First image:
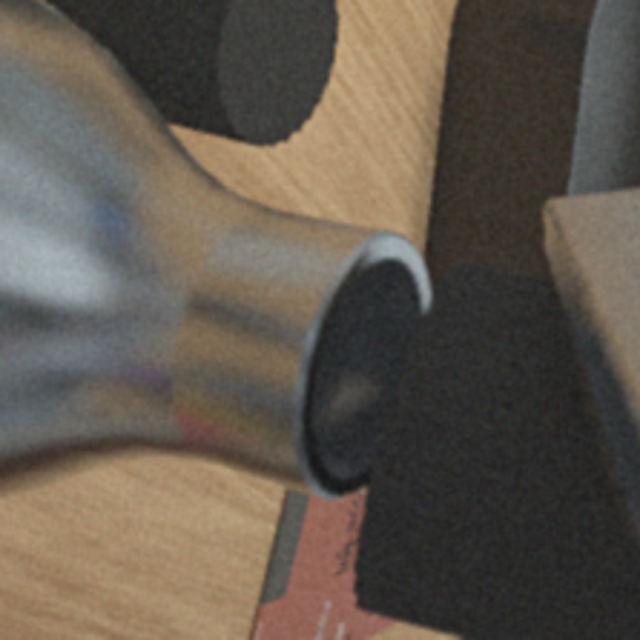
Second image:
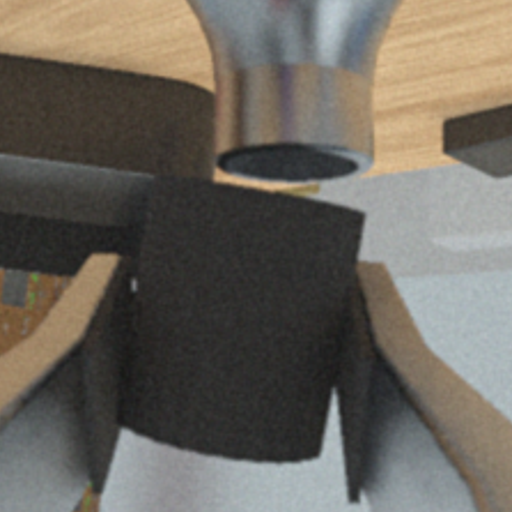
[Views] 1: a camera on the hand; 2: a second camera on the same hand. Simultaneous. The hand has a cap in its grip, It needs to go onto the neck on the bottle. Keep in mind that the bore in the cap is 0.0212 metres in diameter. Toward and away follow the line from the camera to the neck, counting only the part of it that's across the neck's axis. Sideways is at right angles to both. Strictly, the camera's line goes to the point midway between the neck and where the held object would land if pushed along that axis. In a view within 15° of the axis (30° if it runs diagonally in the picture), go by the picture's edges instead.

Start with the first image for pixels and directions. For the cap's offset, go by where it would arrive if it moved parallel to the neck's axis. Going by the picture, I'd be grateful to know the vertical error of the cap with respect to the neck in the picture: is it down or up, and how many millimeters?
Down, 4 mm
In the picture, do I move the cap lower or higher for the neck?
Move it higher in the picture.
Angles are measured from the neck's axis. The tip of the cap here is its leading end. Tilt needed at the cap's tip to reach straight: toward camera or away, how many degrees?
Away, 12°
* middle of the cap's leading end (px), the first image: (417,437)
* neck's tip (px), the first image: (372,368)
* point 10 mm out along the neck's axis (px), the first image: (505,397)
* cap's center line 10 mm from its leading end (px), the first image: (557,470)
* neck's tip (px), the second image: (293,166)
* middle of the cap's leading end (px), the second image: (260,195)
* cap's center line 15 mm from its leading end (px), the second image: (238,317)
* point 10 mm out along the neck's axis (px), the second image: (292,246)
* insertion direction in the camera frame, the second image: [0.03, -0.98, 0.19]
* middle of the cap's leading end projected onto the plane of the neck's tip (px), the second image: (261,163)
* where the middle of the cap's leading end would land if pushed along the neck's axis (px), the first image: (366,424)
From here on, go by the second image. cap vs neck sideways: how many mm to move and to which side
4 mm, right
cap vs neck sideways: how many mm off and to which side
4 mm, left
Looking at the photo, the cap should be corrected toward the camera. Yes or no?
No
